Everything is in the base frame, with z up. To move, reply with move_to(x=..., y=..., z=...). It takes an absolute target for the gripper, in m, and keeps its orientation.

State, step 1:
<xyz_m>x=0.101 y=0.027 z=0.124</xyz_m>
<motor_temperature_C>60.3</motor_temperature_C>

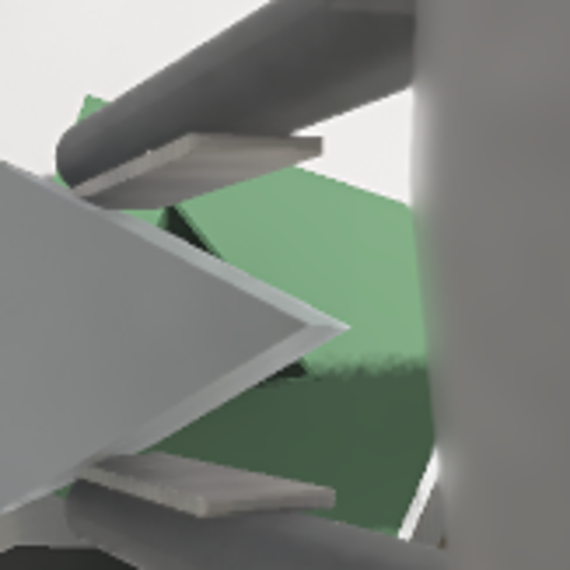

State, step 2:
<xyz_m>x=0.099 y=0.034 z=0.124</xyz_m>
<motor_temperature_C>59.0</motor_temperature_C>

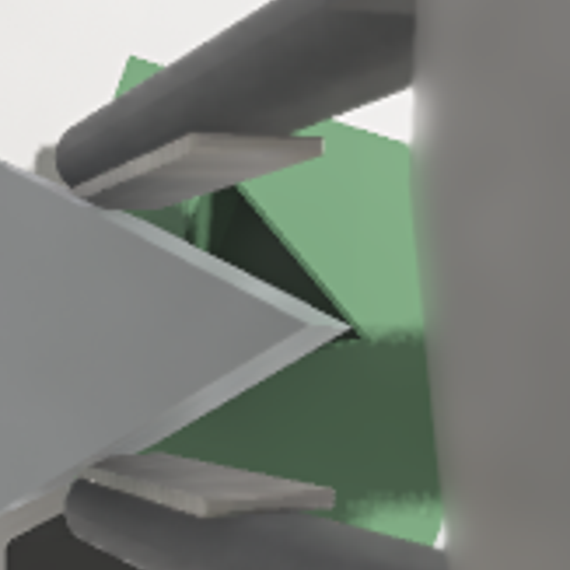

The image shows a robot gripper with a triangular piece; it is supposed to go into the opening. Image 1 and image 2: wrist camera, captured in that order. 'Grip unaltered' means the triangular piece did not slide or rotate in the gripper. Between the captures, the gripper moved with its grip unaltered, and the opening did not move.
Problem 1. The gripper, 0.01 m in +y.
move_to(x=0.099, y=0.044, z=0.124)
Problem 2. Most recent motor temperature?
59.0 C
